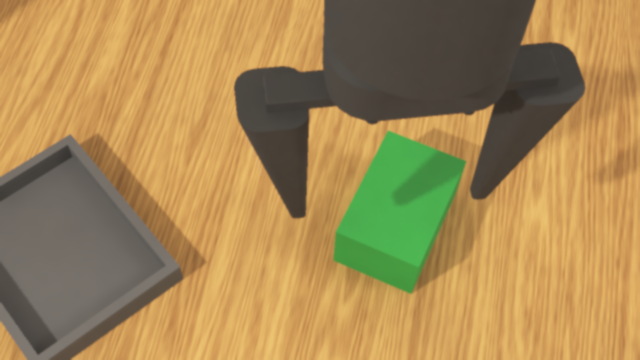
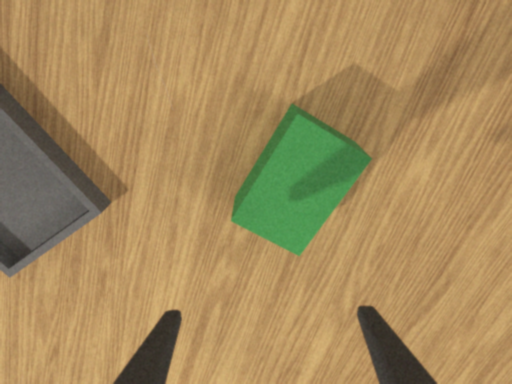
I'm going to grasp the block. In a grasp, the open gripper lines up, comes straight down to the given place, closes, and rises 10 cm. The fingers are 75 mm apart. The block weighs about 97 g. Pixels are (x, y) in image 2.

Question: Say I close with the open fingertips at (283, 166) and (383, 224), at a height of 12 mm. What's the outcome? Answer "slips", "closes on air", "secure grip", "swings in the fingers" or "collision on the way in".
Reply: collision on the way in
